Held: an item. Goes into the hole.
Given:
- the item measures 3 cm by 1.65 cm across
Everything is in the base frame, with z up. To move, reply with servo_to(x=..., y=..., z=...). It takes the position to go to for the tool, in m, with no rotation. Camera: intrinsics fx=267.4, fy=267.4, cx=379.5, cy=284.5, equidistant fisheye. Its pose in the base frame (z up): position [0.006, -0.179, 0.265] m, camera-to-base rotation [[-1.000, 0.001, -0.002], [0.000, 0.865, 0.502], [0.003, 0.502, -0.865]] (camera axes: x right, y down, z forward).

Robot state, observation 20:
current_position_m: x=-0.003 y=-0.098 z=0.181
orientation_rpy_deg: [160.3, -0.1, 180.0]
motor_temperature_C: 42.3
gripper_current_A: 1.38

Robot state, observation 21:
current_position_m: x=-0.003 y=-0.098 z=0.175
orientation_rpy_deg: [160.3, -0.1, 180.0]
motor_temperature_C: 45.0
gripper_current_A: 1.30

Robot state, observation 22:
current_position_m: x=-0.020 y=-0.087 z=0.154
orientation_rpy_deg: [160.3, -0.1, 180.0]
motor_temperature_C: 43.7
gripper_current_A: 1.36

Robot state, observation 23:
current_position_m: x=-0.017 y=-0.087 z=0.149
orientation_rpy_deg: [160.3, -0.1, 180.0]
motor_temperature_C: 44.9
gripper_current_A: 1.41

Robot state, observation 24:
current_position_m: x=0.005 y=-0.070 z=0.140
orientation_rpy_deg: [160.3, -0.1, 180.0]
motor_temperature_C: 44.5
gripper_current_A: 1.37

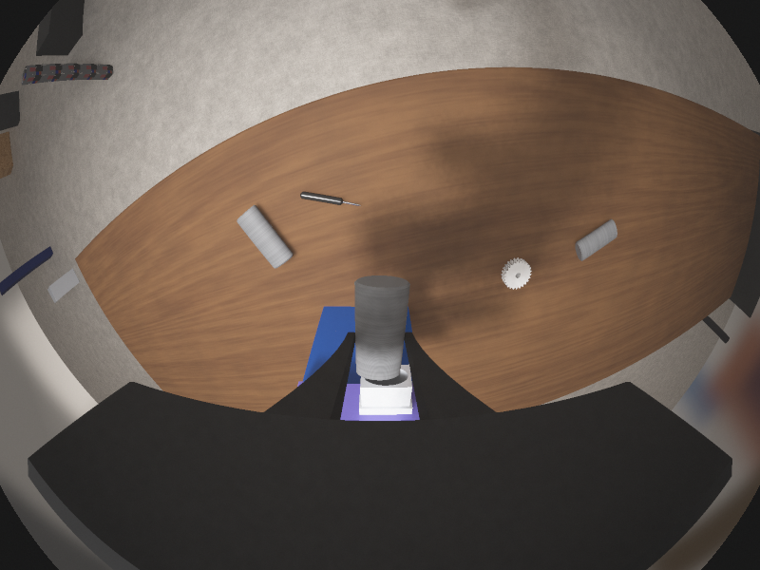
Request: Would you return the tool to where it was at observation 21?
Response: servo_to(x=-0.003, y=-0.098, z=0.175)

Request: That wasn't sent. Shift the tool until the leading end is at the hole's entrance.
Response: servo_to(x=0.000, y=-0.067, z=0.141)

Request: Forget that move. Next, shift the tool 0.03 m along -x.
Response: servo_to(x=-0.025, y=-0.070, z=0.140)
